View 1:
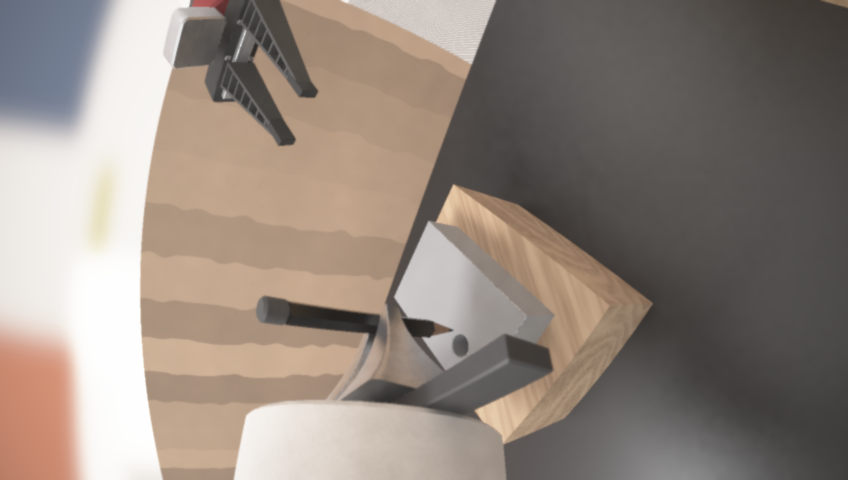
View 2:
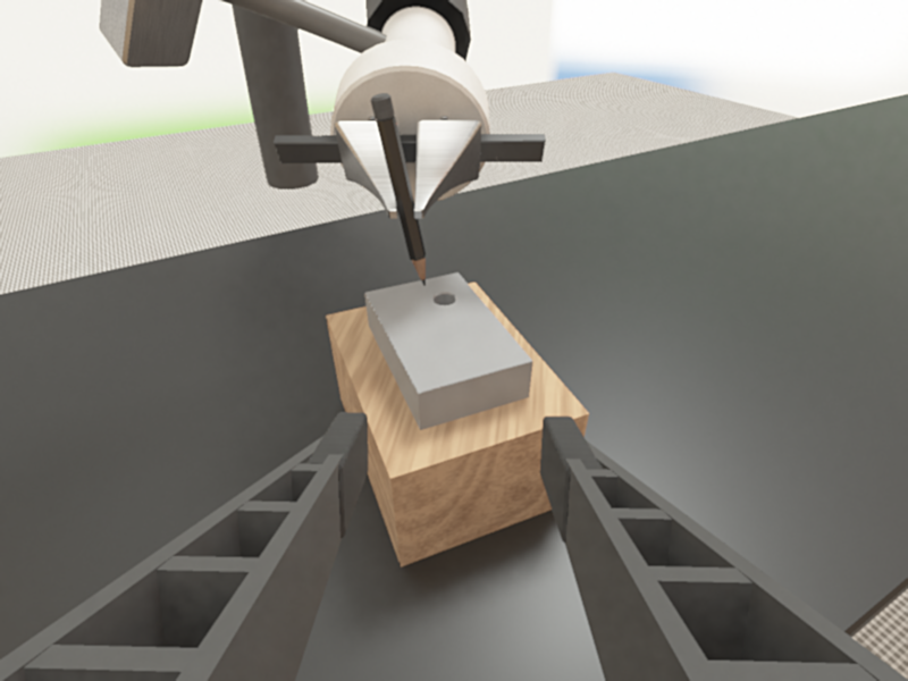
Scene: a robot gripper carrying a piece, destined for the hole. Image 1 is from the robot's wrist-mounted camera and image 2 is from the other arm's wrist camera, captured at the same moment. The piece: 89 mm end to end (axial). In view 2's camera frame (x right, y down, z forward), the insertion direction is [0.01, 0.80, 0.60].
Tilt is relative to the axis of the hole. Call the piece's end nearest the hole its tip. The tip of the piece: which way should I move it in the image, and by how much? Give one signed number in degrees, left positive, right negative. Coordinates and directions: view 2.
9°
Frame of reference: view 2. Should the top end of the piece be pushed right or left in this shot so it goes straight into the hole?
Right.
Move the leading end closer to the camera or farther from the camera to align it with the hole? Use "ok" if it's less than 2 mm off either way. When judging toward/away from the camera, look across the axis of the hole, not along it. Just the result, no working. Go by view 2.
farther
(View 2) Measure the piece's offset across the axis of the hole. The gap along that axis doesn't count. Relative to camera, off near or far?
Near
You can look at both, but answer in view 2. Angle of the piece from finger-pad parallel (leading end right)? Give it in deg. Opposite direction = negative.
9
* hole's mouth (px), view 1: (459, 345)
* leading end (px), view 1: (452, 330)
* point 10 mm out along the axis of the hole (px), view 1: (443, 347)
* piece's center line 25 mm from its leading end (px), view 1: (412, 327)
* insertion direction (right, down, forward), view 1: [0.79, 0.13, 0.60]
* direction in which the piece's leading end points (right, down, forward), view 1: [0.69, 0.23, 0.68]
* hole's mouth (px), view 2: (444, 298)
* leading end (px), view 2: (424, 285)
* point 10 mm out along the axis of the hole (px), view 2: (444, 281)
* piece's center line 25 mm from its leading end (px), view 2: (413, 240)
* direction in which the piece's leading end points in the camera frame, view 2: [0.17, 0.79, 0.60]
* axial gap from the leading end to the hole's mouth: 10.4 mm
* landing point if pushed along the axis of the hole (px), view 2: (425, 303)
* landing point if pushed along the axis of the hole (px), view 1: (469, 329)
